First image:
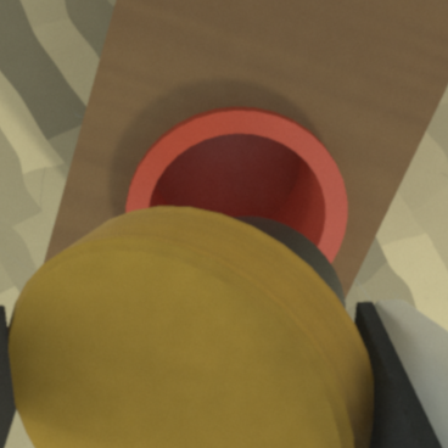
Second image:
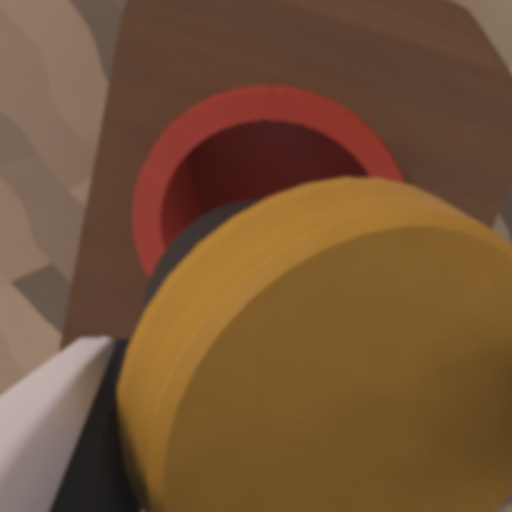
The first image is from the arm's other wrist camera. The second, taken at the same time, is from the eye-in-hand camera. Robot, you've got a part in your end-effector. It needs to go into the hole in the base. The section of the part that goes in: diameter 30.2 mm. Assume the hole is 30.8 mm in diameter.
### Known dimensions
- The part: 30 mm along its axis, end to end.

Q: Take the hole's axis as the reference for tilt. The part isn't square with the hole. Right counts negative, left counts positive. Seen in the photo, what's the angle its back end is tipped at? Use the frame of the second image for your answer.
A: -26°
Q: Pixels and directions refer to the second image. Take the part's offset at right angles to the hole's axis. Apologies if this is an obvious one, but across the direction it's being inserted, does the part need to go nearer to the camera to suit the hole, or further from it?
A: further
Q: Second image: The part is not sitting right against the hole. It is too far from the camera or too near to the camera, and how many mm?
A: Too near to the camera, by 1.0 mm.
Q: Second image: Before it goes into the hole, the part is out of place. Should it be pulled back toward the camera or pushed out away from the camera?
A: Pushed out
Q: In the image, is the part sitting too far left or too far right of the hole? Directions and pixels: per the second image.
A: Left
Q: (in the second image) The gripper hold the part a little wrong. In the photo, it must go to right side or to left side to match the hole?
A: Right side
